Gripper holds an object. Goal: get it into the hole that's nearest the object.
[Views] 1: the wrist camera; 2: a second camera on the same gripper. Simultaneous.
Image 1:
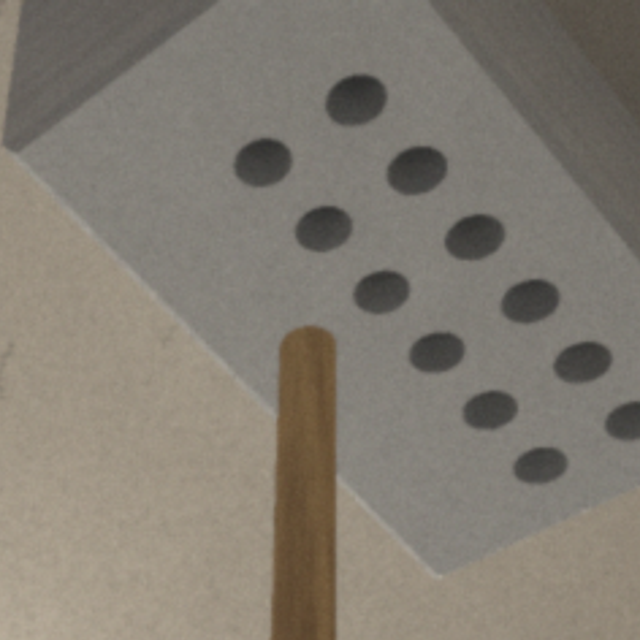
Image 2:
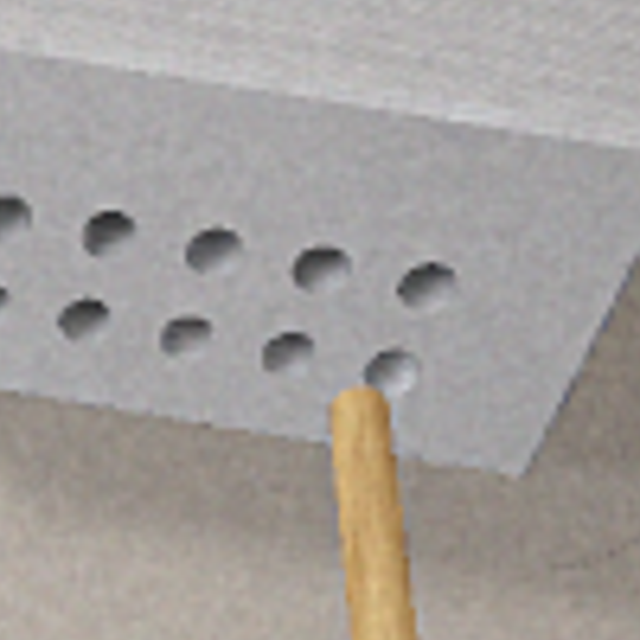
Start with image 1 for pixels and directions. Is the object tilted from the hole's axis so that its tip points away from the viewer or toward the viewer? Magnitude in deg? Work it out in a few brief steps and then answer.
If it were straight, the object would be seen about 39° from end-on
It's seen about 38° from end-on
Its tail end leans 39 - 38 = 1° toward the viewer, so its tip points away from the viewer
So: 1° away

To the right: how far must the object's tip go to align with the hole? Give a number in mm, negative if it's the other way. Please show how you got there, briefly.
Tip at (307, 347), hole at (323, 229)
Gap along the axis ≈ 17.0 mm
Pushed straight in, it lands at (302, 216)
Its miss has a component of 20.2 px to the left
Scale that way ≈ 13.05 px/mm
Offset = 20.2 / 13.05 = 1.5 mm
So: 1.5

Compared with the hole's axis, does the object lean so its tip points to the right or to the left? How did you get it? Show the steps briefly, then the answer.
Tip at (307, 347)
20 mm back along its center line: (305, 528)
If it were straight, that would be at (314, 530)
The difference has a component of 9.4 px to the left
At about 15.33 px/mm, that's 9.4 / 15.33 = 0.6 mm
Its tail end leans asin(0.6 / 20) = 2° that way, so its tip points to the right
So: right

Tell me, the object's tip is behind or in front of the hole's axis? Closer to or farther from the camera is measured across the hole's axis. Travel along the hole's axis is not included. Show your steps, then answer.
Image 1: tip at (307, 347), hole at (323, 229)
Image 2: tip at (358, 409), hole at (321, 270)
Let g be the gap along the axis, d the offset away from image 1's camera, and s the offset to the right in image 1
s ≈ -1.6 mm
In image 1 it looks 8.6 mm out along the axis: 0.58 g + 0.82 d + 0.01 s = 8.6
In image 2 it looks 10.0 mm out along the axis: 0.58 g - 0.63 d + 0.51 s = 10.0
Solving: g = 17.0 mm, d = -1.5 mm
So: in front
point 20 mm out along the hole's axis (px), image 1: (331, 386)
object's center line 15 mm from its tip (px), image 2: (374, 549)
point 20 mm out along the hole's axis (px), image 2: (328, 437)
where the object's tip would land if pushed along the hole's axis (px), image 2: (350, 269)

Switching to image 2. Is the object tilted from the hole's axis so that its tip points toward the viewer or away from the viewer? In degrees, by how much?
1° away
